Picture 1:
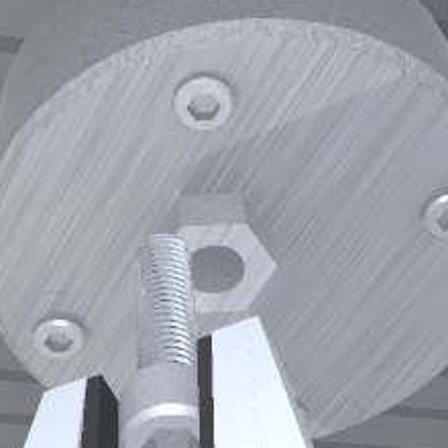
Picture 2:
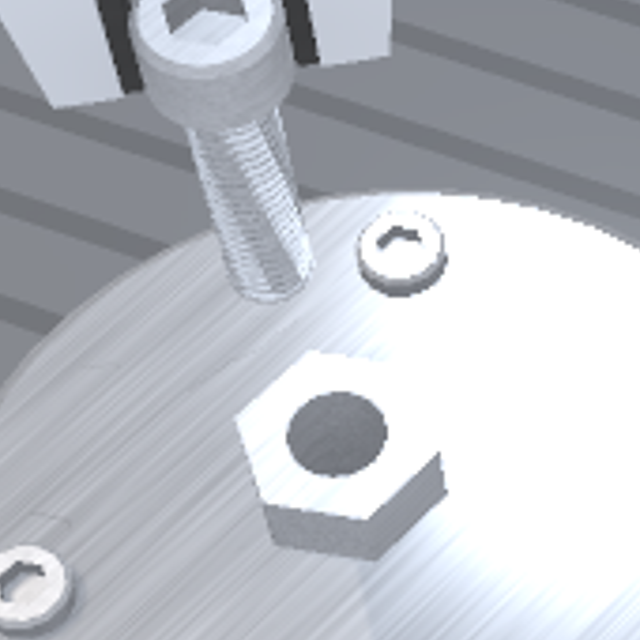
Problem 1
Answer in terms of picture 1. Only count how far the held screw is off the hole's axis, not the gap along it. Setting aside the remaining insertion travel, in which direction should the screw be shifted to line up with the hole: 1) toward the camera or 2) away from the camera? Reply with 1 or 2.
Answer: 2
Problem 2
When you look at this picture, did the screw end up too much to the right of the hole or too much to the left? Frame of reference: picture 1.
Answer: left
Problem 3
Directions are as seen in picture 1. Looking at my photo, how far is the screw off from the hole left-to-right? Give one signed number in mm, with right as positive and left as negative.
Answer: -5.5 mm
